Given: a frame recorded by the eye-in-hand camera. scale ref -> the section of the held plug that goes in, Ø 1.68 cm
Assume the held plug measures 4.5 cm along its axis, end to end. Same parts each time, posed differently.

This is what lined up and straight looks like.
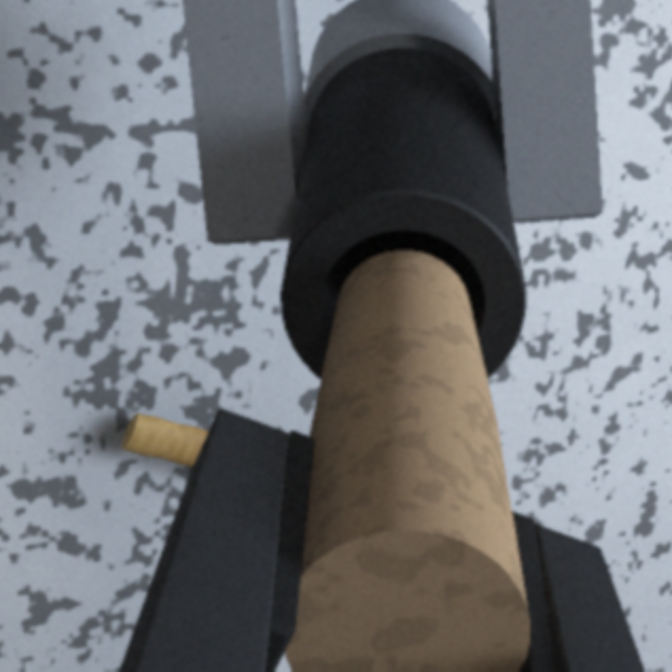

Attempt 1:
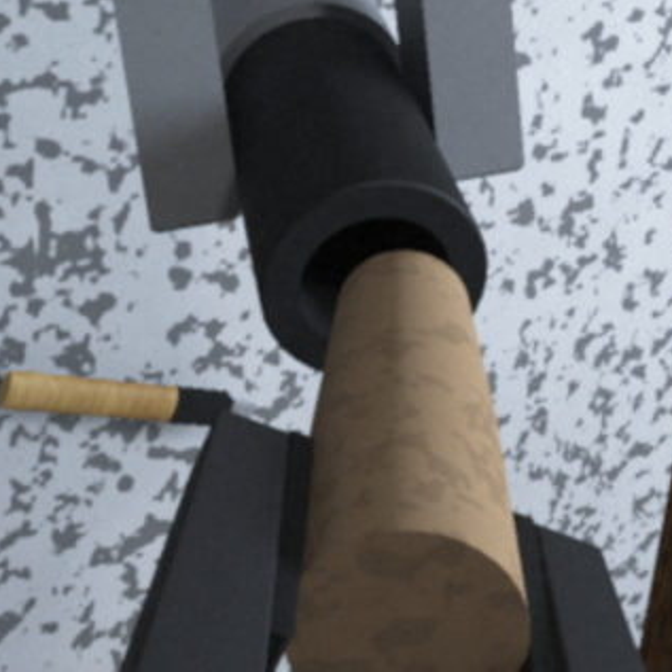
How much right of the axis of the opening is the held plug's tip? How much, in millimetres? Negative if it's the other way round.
1.8
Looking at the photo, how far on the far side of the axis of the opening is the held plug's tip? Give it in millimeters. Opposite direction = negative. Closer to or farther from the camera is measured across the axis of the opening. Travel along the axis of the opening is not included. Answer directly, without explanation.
-2.2
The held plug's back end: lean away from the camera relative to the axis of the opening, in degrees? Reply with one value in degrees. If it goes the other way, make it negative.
-9.2

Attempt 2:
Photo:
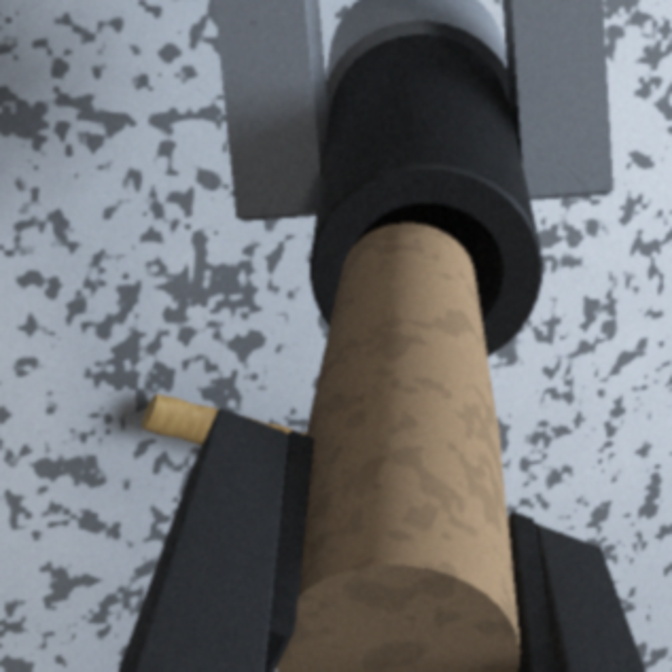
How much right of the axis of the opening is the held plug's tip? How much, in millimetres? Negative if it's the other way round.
-2.0
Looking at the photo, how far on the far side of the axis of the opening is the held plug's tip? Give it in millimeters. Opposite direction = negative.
-4.4
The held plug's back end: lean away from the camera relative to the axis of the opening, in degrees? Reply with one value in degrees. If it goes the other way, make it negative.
7.1

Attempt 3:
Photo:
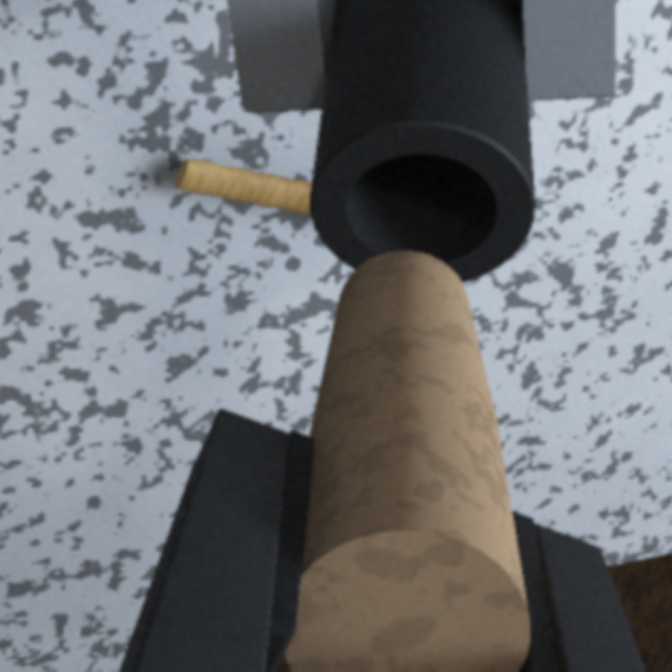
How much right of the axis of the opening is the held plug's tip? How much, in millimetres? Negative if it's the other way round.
-1.6
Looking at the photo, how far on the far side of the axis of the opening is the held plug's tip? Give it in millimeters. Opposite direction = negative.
-0.8
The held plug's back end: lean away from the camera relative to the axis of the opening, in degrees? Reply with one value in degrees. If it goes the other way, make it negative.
-17.5
